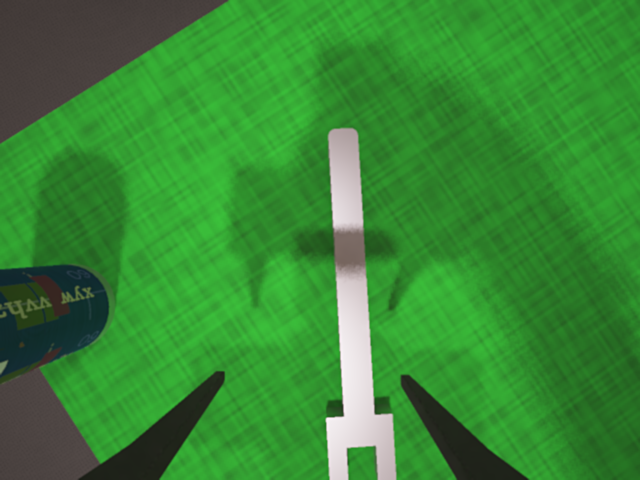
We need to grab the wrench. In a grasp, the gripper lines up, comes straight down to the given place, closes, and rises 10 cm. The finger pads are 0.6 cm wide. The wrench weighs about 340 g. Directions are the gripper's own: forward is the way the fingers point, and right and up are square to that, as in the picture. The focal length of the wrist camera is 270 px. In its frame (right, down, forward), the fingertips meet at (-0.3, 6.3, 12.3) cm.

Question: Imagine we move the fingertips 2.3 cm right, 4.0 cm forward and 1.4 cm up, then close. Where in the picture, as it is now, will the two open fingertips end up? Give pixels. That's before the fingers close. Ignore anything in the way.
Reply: (286, 321) and (417, 324)

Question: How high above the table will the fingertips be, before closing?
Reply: 0.7 cm

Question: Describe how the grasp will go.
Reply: It's held firmly, and lifts cleanly.

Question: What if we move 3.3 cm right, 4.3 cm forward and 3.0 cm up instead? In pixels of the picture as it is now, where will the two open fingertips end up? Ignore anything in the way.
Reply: (303, 295) and (432, 298)

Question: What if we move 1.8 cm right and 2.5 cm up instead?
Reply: (265, 321) and (439, 325)
